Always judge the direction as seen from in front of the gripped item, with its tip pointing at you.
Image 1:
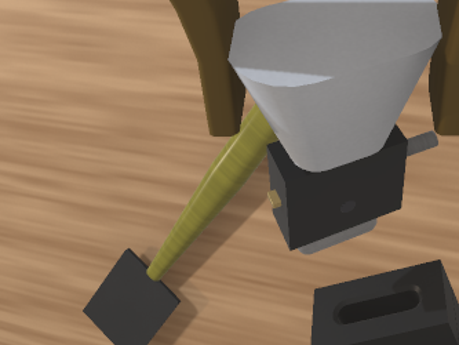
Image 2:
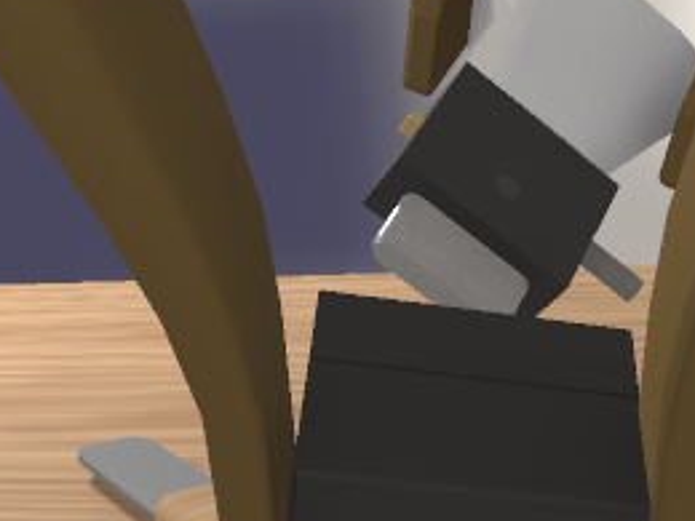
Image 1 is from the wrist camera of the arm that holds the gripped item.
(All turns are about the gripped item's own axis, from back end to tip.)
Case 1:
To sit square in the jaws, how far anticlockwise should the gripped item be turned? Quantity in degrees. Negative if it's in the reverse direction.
+24

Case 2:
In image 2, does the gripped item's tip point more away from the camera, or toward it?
Toward

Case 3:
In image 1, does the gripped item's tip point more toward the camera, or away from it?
Away
